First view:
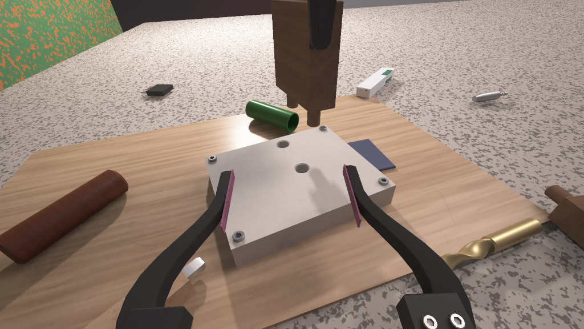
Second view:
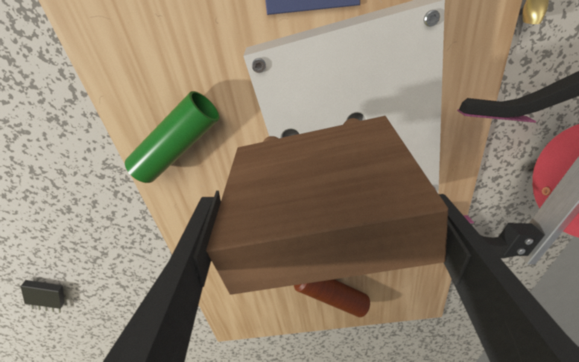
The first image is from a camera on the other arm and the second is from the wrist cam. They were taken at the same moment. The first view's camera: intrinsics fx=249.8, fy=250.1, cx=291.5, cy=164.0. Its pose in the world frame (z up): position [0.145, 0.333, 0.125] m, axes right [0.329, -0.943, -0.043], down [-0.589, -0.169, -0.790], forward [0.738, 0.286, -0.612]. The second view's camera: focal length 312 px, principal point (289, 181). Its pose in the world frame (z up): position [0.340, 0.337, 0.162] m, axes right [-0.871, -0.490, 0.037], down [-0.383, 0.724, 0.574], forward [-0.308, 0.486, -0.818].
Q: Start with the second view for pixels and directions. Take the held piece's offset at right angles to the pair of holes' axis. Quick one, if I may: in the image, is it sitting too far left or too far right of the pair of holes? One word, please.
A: left
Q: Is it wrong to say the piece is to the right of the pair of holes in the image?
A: Yes
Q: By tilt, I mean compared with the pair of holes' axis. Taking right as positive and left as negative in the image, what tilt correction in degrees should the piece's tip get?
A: -2°
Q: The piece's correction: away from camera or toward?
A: Away from the camera.
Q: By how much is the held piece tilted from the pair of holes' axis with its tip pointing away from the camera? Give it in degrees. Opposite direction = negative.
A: 2
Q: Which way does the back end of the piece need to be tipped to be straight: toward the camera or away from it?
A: The back end needs to be tipped away from the camera.
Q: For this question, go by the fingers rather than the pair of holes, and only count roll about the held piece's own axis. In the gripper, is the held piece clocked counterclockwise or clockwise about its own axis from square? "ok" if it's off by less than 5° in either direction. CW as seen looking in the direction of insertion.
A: Counterclockwise
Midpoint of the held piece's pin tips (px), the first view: (302, 114)
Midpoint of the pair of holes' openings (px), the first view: (291, 155)
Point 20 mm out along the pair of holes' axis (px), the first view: (290, 131)
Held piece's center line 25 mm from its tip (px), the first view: (302, 79)
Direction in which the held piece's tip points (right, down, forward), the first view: [0.02, 0.82, 0.58]
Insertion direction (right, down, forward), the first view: [0.04, 0.79, 0.61]
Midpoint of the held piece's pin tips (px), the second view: (311, 136)
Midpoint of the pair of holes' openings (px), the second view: (323, 130)
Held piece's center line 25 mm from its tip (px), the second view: (315, 166)
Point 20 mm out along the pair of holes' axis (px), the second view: (328, 149)
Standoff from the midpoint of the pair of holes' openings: 27.1 mm
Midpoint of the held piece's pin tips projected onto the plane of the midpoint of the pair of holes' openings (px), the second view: (306, 111)
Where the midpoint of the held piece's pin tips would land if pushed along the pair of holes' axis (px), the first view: (302, 146)
